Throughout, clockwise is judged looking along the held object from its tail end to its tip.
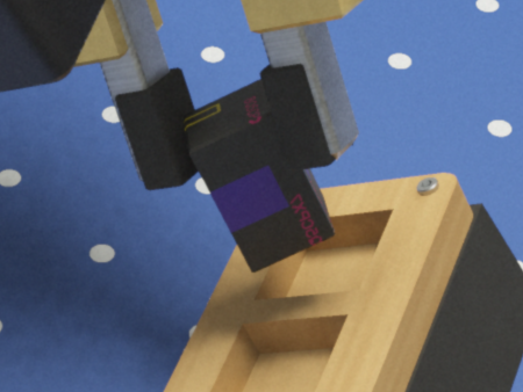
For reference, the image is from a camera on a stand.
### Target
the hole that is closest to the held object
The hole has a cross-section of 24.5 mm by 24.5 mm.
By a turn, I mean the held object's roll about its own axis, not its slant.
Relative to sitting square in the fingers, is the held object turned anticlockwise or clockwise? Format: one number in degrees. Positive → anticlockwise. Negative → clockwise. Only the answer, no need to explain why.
30
